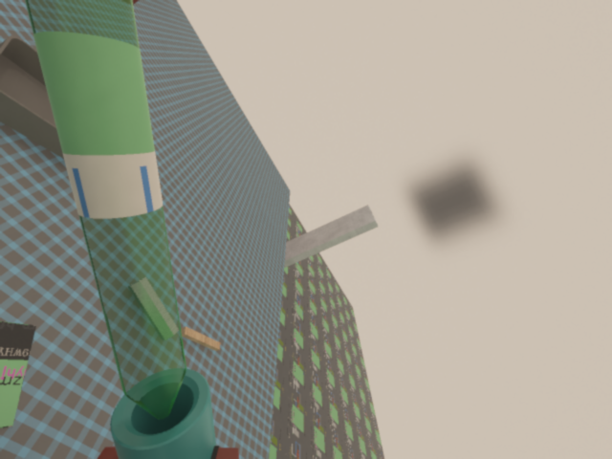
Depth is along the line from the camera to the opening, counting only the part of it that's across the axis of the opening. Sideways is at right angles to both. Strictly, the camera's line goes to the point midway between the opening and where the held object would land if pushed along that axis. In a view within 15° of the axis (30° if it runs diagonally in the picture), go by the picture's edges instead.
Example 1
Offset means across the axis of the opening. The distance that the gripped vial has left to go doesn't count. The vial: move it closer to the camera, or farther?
Farther

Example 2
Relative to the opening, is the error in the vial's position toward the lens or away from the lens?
Toward the lens
